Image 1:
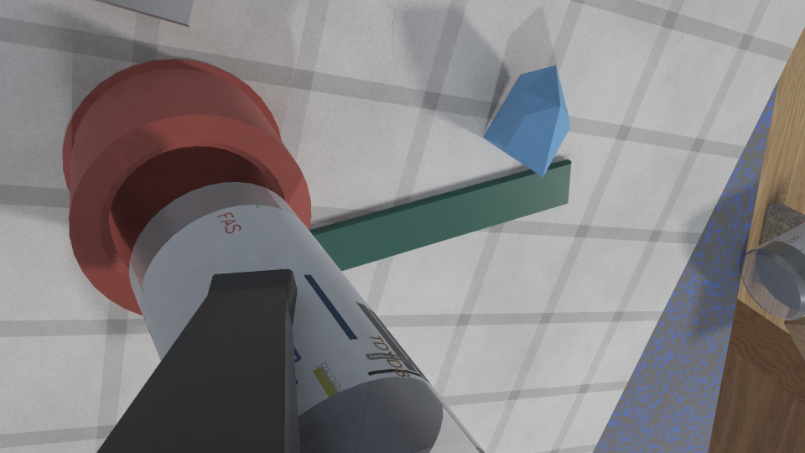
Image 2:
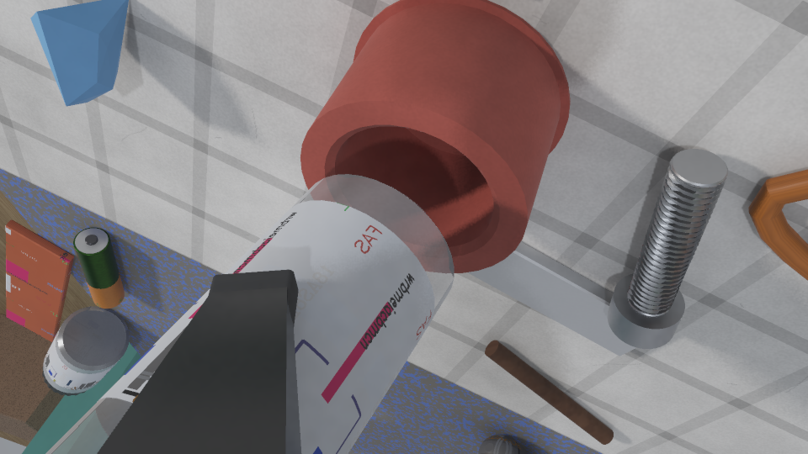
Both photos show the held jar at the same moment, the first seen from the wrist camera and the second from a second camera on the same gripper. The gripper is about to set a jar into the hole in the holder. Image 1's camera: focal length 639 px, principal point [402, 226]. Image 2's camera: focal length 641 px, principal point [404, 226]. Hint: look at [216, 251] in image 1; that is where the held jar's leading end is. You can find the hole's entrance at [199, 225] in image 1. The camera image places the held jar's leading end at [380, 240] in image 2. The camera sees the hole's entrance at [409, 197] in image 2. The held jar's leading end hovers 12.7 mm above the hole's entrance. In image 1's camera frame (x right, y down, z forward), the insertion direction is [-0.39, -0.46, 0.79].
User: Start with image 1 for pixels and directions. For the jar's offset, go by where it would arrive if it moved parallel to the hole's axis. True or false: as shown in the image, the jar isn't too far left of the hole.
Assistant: True
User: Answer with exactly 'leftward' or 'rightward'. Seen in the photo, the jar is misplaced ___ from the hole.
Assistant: rightward
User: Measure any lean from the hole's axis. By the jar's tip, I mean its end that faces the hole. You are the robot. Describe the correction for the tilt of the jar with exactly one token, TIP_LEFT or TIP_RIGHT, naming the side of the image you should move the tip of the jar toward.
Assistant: TIP_RIGHT
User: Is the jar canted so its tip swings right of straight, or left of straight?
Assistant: Left
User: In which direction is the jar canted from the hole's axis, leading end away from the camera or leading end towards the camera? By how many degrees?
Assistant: towards, 8°
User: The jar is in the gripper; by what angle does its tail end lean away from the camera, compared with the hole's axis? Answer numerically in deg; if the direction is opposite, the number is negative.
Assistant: 8
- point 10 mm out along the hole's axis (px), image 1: [206, 248]
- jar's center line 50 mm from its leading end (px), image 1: [326, 437]
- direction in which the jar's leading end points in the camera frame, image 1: [-0.52, -0.53, 0.67]
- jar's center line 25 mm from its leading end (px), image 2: [310, 328]
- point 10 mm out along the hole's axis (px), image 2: [393, 232]
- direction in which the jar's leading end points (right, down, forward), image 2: [0.47, -0.60, 0.65]
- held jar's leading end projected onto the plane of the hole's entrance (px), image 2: [401, 196]
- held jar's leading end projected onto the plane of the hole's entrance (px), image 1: [207, 223]
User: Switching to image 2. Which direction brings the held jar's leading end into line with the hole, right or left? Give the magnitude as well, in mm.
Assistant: right, 1.6 mm
